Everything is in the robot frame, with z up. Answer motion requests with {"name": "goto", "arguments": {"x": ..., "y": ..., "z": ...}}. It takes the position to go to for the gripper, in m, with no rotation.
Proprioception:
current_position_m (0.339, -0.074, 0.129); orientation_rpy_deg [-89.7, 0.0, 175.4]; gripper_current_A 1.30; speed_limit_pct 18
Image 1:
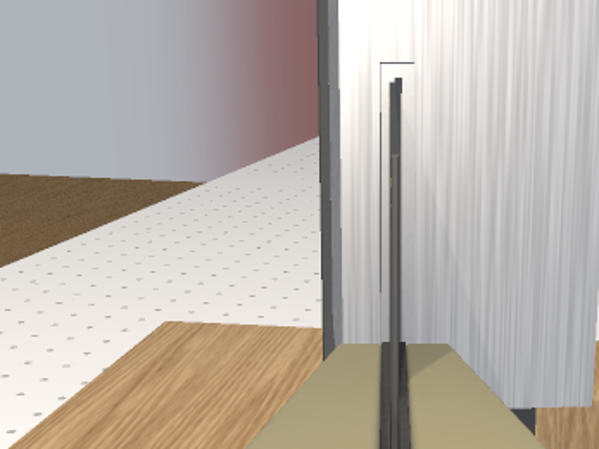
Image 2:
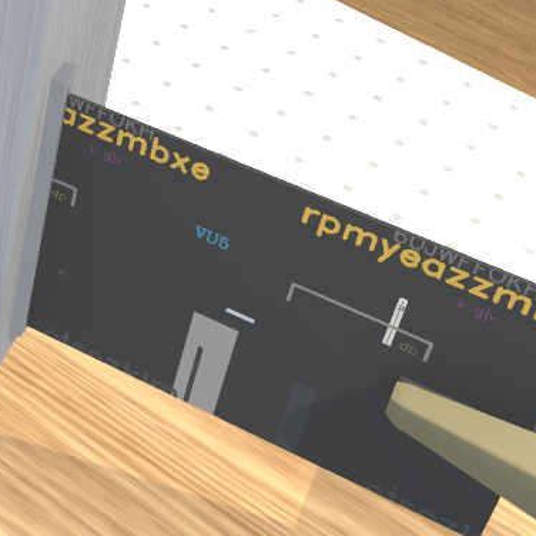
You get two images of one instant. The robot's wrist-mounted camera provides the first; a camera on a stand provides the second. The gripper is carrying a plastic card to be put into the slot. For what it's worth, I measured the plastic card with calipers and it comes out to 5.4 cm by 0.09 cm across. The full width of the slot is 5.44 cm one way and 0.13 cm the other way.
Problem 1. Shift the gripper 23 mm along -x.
{"name": "goto", "arguments": {"x": 0.316, "y": -0.074, "z": 0.129}}
